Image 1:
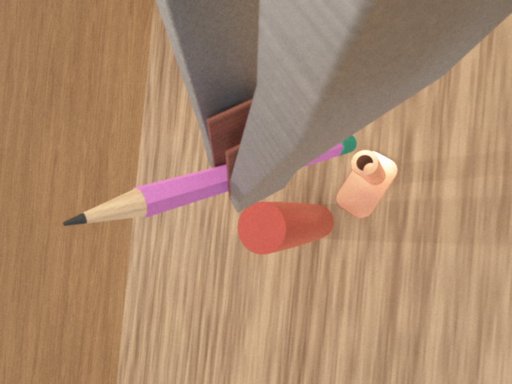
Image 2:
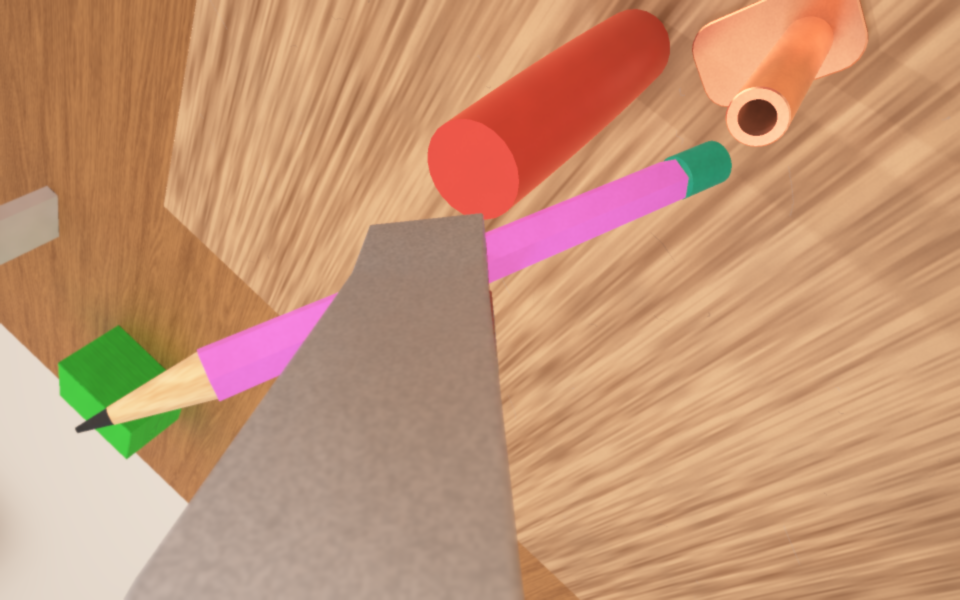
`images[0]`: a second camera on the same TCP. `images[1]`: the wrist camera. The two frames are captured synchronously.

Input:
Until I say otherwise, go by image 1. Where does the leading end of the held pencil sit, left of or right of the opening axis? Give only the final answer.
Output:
left
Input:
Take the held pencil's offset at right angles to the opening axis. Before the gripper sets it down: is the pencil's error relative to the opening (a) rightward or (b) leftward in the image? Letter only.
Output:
b
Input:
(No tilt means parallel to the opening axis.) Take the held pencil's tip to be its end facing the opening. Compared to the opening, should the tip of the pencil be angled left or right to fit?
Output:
Left.
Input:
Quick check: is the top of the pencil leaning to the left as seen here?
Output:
Yes.
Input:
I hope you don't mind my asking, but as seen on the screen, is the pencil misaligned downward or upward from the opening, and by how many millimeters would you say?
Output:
Upward, 4.2 mm
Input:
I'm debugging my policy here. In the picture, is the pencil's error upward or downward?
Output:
Upward
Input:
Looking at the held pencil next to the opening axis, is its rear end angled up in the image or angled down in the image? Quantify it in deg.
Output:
down, 17°
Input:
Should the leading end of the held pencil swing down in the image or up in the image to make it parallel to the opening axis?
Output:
down
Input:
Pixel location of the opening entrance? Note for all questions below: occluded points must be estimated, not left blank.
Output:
(364, 162)
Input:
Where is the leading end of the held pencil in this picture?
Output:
(349, 142)
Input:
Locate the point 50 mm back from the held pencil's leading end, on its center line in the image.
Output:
(280, 162)
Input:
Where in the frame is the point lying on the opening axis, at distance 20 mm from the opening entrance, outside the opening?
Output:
(360, 157)
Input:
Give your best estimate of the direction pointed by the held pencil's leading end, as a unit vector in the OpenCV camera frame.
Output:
[0.71, -0.25, 0.66]
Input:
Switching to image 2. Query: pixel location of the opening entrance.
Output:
(757, 117)
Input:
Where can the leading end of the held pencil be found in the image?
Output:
(717, 160)
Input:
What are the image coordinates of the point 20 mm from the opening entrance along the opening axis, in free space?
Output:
(738, 145)
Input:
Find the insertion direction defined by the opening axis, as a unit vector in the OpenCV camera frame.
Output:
[0.52, -0.53, 0.67]
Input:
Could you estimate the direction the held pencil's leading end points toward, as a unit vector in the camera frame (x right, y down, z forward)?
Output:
[0.86, -0.38, 0.34]
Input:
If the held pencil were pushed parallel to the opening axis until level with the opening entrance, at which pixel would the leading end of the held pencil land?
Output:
(760, 98)
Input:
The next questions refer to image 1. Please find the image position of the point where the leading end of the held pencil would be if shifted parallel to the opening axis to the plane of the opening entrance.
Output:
(359, 156)
